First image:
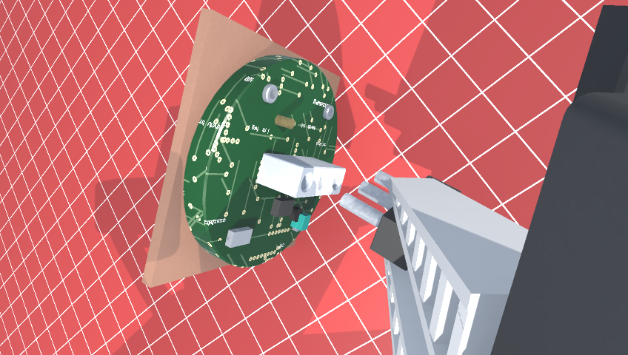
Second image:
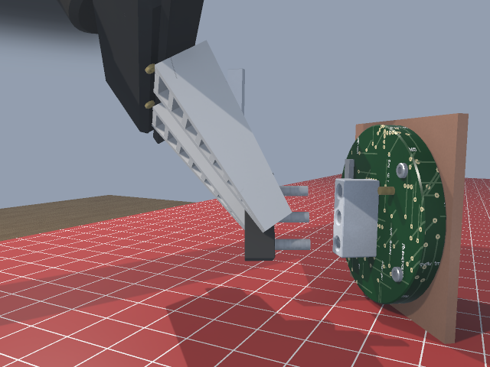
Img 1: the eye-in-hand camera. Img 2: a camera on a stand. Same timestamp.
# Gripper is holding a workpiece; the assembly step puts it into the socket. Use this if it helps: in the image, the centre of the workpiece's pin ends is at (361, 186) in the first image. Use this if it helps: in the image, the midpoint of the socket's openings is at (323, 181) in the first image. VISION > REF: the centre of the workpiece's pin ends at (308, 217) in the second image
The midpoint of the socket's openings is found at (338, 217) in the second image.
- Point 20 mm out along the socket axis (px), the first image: (372, 199)
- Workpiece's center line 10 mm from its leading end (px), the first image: (386, 200)
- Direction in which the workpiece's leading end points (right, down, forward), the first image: [-0.79, -0.46, 0.41]
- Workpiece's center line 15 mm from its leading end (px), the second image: (274, 217)
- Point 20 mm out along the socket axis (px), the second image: (295, 218)
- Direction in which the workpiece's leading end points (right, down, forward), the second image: [1.00, 0.00, 0.01]
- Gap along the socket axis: 15 mm
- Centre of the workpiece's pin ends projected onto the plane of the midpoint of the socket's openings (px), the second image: (340, 216)
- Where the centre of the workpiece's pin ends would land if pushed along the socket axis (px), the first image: (324, 173)
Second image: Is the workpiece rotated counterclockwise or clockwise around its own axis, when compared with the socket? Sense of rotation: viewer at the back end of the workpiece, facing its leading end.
Counterclockwise
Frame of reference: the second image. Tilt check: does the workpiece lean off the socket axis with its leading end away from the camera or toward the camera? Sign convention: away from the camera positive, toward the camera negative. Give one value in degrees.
-10
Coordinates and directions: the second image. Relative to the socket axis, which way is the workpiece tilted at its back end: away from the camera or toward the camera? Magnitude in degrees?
10° away
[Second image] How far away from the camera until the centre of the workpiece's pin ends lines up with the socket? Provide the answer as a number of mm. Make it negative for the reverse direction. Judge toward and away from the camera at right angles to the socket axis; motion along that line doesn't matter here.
3
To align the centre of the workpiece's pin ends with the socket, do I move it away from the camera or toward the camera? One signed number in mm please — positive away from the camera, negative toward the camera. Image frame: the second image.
3
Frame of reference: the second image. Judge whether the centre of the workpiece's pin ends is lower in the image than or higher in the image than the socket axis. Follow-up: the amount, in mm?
0 mm
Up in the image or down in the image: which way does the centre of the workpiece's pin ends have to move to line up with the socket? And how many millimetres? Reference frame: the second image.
0 mm
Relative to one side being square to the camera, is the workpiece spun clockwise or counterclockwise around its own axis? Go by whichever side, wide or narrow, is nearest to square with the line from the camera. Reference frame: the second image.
Counterclockwise
